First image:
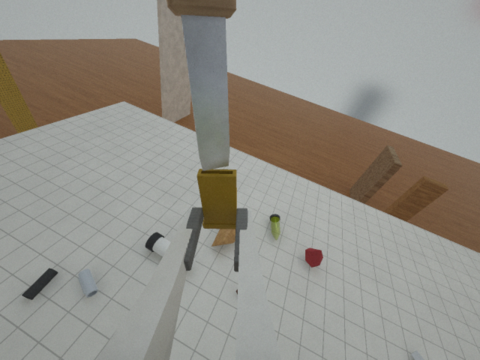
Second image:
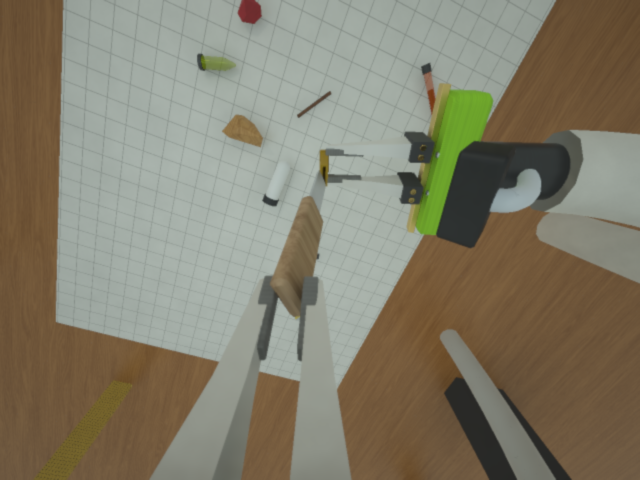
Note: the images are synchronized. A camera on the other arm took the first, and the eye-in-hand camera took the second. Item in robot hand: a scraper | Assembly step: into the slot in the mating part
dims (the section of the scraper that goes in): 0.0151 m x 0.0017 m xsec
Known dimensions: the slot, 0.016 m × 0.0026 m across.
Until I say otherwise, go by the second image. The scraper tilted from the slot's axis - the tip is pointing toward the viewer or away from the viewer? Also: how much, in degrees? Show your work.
If it were straight, the scraper would be seen about 21° from end-on
It's seen about 22° from end-on
Its rear end leans 22 - 21 = 1° away from the viewer, so its tip points toward the viewer
Answer: Toward, 1 deg
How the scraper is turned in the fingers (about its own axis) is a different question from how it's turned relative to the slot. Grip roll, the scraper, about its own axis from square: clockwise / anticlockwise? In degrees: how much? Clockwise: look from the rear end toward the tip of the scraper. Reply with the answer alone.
Anticlockwise, 23 deg
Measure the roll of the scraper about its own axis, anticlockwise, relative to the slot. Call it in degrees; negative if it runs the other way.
+23
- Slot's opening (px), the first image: [216, 172]
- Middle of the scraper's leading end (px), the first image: [215, 168]
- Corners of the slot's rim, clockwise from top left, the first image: [201, 170], [232, 171], [232, 174], [200, 173]
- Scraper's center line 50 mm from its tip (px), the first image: [206, 49]
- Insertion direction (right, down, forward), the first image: [0.00, 0.78, 0.62]
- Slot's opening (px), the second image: [324, 175]
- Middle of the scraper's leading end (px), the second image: [322, 177]
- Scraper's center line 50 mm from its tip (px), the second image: [314, 203]
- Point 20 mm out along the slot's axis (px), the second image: [324, 185]
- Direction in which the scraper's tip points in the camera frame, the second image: [0.11, -0.57, 0.82]
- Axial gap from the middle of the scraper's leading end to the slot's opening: 1.3 mm
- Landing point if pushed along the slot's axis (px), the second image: [322, 176]
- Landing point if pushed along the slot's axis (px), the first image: [215, 170]
